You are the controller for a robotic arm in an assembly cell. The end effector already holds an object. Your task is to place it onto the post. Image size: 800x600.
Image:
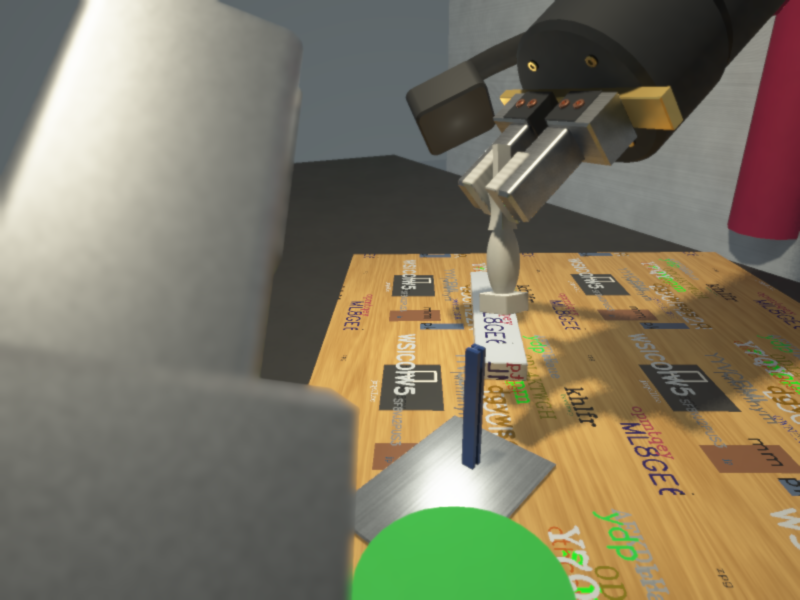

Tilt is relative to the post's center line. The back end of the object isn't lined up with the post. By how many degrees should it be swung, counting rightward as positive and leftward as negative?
+4°
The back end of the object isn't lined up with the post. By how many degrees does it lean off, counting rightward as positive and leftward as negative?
-4°
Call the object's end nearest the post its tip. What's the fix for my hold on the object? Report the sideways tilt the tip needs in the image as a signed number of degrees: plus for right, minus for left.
-4°
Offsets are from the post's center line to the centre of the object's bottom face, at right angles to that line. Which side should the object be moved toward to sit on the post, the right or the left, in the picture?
left
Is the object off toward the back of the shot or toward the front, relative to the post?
Toward the back
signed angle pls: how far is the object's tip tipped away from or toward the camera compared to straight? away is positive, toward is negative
-16°
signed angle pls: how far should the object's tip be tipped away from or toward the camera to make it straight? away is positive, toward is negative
+16°
